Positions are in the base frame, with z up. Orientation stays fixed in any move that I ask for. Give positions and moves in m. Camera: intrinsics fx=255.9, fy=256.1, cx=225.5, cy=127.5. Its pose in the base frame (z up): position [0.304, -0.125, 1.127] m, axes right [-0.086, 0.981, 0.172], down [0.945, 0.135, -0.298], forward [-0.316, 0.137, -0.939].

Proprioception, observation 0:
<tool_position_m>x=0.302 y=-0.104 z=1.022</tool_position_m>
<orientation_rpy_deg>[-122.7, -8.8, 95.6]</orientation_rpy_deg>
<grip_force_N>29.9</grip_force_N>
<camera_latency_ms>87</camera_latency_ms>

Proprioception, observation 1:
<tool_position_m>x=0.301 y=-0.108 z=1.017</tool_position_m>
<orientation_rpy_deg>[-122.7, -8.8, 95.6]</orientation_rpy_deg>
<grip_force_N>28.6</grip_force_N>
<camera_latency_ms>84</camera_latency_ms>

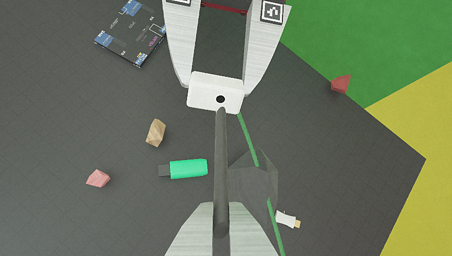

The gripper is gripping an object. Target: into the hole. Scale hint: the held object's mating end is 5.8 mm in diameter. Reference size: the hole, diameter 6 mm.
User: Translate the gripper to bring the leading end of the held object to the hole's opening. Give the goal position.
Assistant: x=0.291 y=-0.108 z=1.011
